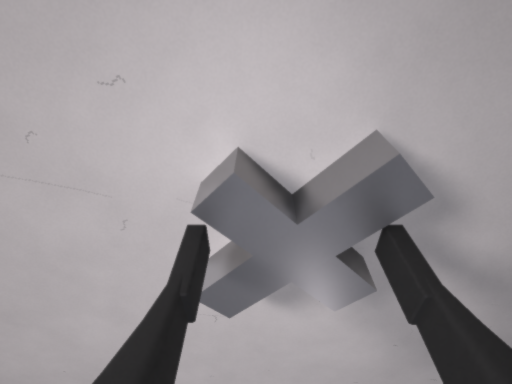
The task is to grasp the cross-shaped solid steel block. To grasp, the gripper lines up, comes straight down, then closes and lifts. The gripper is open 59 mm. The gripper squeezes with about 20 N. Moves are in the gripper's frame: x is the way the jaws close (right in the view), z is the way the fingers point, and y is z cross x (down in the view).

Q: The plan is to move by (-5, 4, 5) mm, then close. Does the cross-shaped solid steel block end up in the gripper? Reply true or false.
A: true
